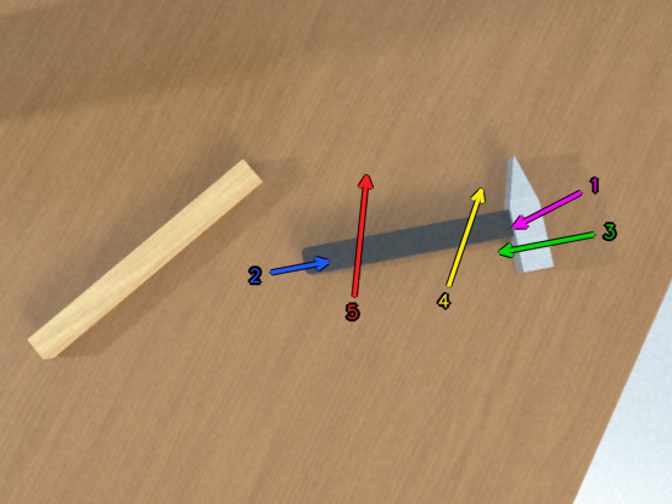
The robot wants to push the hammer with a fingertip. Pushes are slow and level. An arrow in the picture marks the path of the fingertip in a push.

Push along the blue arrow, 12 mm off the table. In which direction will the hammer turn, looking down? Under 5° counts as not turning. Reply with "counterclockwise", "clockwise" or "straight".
straight

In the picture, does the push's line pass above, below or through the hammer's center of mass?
Through it
